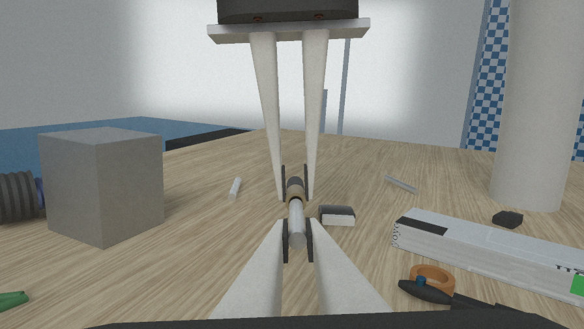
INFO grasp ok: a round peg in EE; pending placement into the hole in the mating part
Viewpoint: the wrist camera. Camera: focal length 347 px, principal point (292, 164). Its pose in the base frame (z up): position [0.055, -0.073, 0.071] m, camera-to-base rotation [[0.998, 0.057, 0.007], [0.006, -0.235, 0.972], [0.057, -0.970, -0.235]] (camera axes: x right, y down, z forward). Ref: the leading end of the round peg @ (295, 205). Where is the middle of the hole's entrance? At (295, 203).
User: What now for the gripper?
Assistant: It's lined up and straight, so slide it straight in.
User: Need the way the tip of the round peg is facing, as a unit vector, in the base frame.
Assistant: [0.00, 1.00, -0.10]
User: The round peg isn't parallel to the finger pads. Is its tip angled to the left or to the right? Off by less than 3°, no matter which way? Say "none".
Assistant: none
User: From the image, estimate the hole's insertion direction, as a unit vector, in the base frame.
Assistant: [0.00, 1.00, -0.10]
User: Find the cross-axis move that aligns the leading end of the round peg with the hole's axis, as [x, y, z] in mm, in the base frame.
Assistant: [0.0, 0.0, 0.0]
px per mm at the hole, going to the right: 1.7
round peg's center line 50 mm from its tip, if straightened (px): (297, 234)
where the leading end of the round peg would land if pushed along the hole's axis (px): (295, 203)
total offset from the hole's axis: 0.0 mm
